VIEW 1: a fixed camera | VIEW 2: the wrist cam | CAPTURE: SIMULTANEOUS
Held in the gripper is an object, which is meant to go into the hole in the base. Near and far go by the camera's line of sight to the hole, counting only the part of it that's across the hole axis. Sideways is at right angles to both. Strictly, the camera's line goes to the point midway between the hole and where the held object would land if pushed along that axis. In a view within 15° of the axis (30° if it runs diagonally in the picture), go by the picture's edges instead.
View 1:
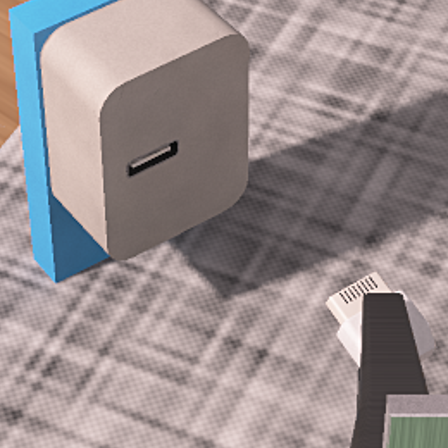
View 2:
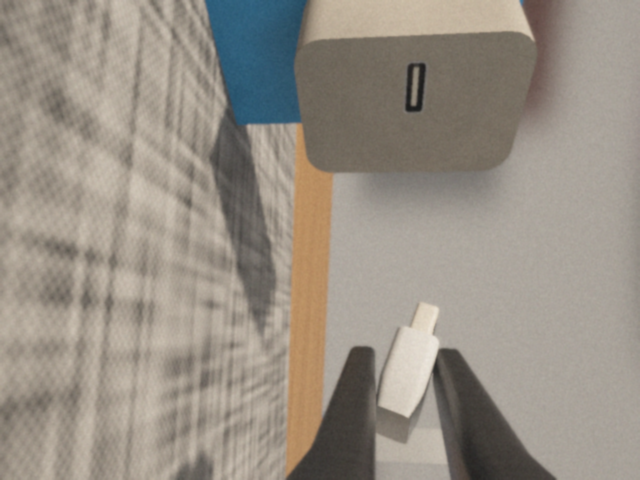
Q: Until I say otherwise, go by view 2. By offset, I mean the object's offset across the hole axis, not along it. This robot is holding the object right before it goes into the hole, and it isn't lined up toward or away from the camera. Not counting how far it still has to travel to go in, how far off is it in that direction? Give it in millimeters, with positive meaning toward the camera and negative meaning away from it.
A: -14.8 mm
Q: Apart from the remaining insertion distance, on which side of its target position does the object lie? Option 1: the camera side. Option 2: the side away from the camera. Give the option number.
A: 2
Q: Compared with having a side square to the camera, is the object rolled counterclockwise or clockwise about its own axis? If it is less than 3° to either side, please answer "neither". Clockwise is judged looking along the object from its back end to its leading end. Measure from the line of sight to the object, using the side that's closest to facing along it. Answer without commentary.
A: Counterclockwise
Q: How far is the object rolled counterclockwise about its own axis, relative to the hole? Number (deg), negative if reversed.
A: 0
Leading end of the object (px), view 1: (351, 287)
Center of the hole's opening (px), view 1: (152, 158)
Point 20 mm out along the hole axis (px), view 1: (193, 198)
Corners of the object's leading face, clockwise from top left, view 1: (329, 296), (377, 269), (372, 277), (324, 304)
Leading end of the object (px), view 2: (425, 322)
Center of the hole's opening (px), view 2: (415, 88)
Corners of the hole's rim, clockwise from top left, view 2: (407, 63), (426, 62), (422, 111), (404, 112)
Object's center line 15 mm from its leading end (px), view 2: (406, 379)
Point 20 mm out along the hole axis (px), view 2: (418, 130)
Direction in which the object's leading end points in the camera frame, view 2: [0.40, -0.73, 0.55]
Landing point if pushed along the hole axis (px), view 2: (411, 128)
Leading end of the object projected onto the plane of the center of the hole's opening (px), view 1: (195, 138)
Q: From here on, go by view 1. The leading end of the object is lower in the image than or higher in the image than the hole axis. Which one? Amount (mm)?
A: 12.7 mm higher
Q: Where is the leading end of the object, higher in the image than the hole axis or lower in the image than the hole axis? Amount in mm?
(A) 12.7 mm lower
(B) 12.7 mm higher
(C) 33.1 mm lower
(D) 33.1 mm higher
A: B
